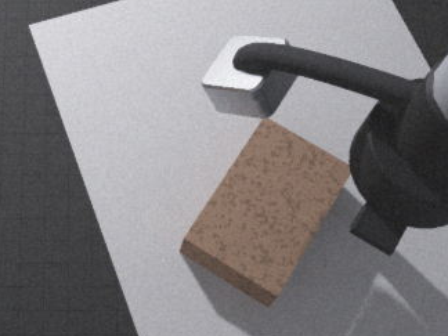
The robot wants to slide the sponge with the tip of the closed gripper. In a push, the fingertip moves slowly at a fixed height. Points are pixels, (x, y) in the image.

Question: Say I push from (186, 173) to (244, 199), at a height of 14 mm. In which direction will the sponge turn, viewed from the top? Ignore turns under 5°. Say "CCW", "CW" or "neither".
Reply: neither
